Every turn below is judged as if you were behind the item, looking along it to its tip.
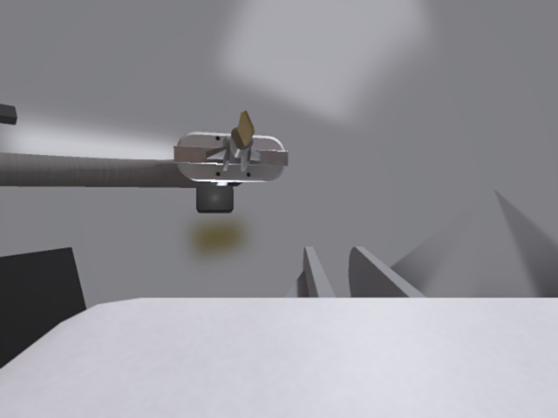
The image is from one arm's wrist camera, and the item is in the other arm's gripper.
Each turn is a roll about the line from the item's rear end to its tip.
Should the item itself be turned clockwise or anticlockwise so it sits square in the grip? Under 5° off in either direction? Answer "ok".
anticlockwise
